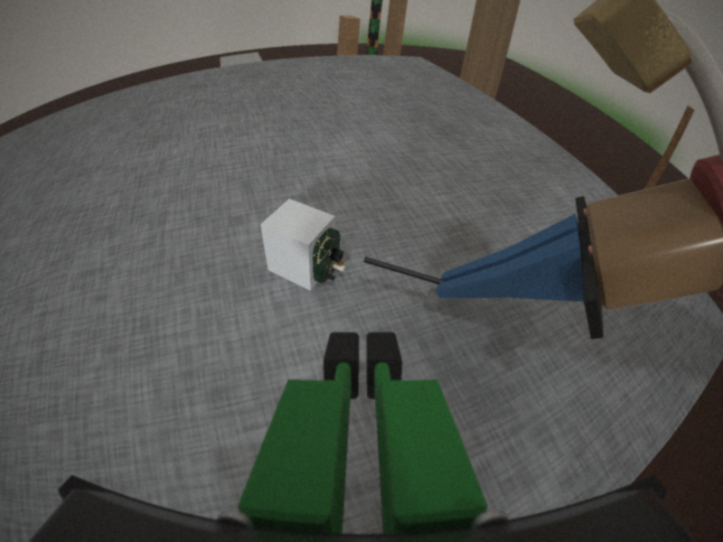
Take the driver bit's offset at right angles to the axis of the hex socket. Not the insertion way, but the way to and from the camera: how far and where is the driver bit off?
5.5 mm too close to the camera
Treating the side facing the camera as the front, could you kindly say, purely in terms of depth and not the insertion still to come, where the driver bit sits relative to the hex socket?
In front of it
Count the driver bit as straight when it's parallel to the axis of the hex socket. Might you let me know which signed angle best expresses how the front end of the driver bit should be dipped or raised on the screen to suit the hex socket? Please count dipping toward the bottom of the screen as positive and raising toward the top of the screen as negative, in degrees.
-7°
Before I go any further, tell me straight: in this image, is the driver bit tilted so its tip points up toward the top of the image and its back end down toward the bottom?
No
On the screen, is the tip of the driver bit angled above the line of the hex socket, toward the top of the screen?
No
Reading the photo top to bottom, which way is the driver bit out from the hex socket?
Toward the top
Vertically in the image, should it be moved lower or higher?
Lower
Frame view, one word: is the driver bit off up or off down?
up
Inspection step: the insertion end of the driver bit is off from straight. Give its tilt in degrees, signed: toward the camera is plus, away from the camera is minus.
9°
